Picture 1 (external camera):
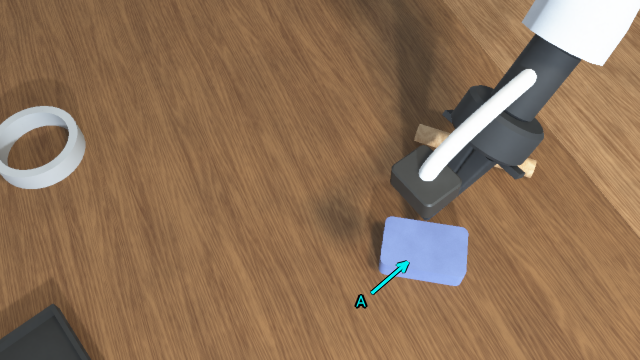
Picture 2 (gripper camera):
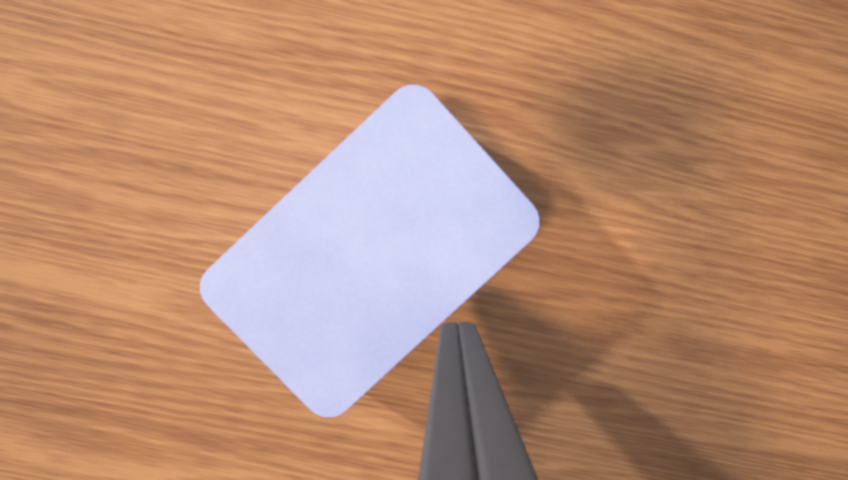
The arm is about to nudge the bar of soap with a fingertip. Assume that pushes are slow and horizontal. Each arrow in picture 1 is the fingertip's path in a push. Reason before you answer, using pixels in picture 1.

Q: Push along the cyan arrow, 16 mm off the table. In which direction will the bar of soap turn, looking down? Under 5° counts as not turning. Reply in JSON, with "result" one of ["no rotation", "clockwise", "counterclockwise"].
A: Center of mass: [423, 250]
Path: [372, 292] to [406, 262]
Looking along the push, its line passes 1 mm left of the center of mass.
The fingertip meets that side 39° from head-on, so it slides along it, and the force ends up left of the center of mass.
That turns it clockwise.
Answer: {"result": "clockwise"}
